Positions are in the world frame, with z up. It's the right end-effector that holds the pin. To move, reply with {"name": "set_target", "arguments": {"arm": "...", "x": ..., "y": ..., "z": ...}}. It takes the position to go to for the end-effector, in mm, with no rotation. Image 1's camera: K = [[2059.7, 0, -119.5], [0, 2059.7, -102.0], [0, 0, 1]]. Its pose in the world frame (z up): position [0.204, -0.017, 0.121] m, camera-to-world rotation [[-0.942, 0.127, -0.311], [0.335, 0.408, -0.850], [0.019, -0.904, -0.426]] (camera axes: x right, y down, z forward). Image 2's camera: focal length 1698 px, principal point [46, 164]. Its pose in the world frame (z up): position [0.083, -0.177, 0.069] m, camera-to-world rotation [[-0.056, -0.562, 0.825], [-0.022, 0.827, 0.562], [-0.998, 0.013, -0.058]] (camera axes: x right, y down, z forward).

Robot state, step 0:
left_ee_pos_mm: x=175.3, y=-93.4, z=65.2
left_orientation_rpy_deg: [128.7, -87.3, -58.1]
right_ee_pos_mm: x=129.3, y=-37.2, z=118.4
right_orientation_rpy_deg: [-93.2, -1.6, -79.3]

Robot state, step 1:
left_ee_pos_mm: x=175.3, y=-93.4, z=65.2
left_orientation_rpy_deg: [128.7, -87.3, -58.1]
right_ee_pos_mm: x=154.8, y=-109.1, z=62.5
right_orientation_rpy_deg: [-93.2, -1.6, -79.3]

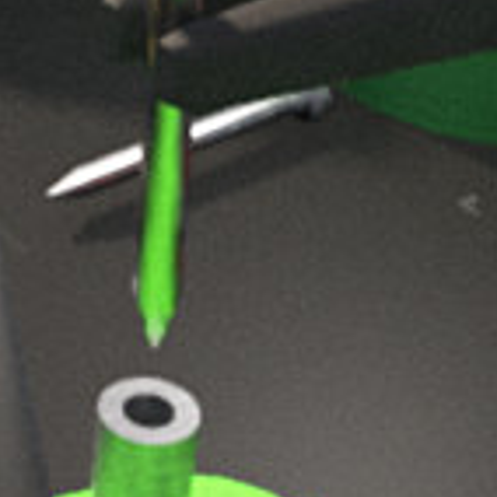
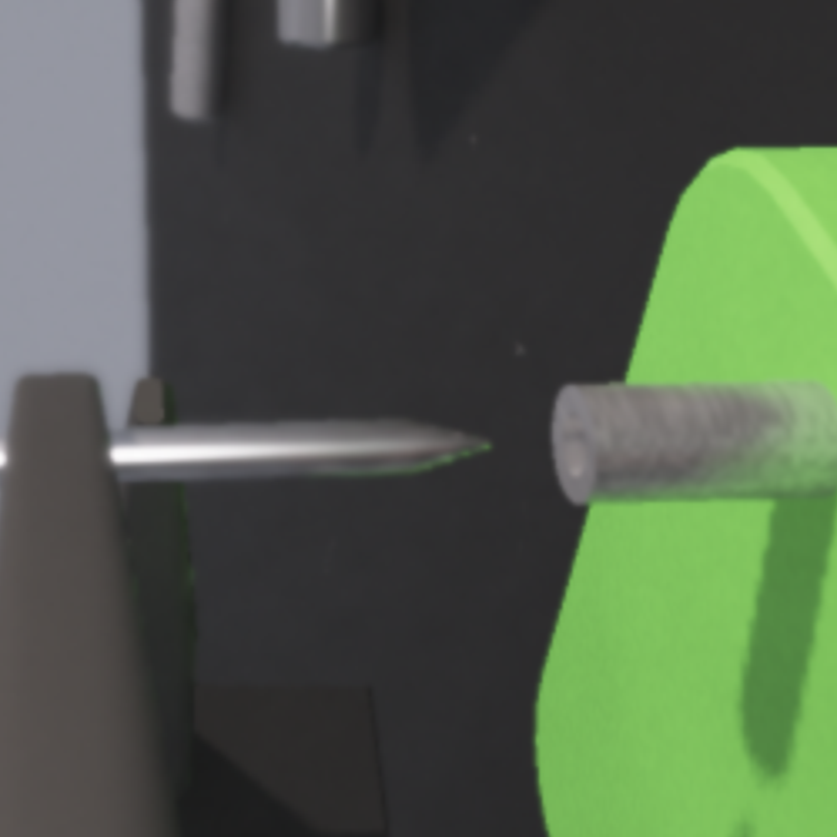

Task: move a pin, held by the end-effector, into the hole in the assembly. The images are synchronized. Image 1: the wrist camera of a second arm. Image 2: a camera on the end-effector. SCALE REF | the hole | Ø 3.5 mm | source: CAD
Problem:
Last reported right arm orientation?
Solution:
[-93.2, -1.6, -79.3]

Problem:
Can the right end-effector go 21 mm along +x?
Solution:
{"name": "set_target", "arguments": {"arm": "right", "x": 175.8, "y": -109.1, "z": 62.5}}

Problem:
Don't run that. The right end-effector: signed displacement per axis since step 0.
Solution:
x=25.5, y=-71.9, z=-55.9

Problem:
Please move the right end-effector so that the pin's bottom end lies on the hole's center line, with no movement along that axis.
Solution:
{"name": "set_target", "arguments": {"arm": "right", "x": 155.0, "y": -108.7, "z": 62.5}}
